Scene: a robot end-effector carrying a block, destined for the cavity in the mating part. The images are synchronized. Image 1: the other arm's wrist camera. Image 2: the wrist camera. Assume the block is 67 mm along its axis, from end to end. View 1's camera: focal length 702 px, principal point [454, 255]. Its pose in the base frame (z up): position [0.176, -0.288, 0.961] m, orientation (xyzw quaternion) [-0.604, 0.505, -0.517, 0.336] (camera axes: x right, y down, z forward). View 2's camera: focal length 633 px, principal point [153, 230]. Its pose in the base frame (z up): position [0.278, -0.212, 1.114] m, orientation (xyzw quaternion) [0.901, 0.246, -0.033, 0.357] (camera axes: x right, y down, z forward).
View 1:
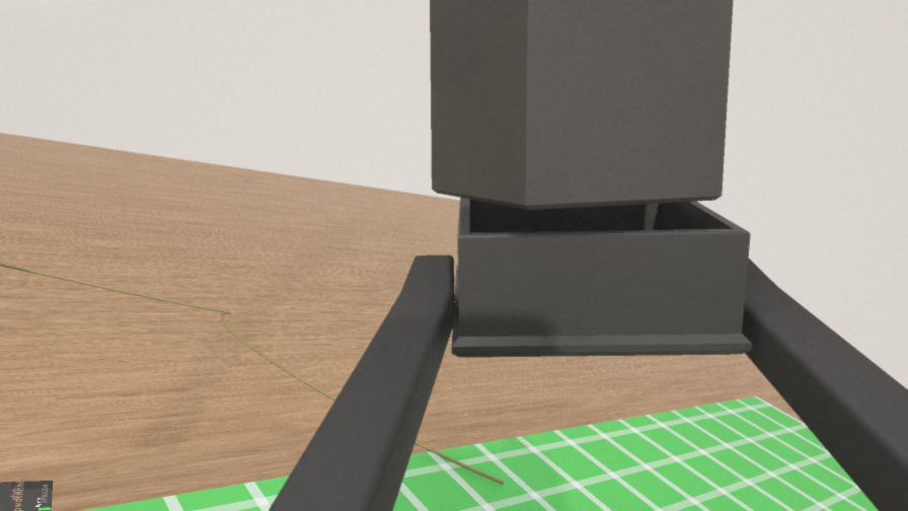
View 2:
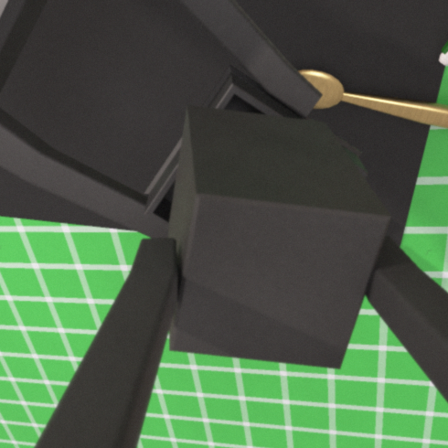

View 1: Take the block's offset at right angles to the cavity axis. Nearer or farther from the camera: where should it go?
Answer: farther

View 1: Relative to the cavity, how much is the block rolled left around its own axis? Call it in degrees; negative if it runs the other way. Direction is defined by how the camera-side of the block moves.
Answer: -25

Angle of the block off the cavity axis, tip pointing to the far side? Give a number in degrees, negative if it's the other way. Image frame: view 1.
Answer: -5

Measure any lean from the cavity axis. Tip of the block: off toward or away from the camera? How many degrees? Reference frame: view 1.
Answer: Toward, 5°

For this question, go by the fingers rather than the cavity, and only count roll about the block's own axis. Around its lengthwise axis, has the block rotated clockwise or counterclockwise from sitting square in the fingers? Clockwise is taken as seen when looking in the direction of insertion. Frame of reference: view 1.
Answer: Clockwise

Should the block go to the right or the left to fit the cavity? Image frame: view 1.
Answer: It should go to the right.

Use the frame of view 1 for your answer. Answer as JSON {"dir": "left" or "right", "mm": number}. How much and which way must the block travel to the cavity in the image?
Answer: {"dir": "right", "mm": 3.3}

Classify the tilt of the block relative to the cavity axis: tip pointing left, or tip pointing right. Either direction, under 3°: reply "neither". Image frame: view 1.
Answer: neither

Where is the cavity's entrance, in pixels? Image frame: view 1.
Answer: [580, 206]

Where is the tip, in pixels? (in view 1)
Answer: [565, 196]

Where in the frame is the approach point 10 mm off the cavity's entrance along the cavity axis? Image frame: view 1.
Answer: [582, 160]

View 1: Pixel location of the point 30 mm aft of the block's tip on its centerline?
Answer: [568, 47]

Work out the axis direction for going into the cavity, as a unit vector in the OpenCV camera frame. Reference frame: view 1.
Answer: [0.02, 0.97, 0.26]

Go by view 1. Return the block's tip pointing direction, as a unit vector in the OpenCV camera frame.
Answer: [0.01, 0.99, 0.17]

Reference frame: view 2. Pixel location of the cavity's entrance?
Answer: [252, 194]

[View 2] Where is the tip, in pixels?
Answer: [242, 176]

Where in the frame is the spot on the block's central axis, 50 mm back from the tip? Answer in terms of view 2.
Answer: [264, 253]

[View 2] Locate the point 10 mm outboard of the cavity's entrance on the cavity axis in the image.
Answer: [254, 205]

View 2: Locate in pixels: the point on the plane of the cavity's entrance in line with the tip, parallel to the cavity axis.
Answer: [242, 173]

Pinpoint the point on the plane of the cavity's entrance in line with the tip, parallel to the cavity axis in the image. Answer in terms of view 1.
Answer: [565, 212]
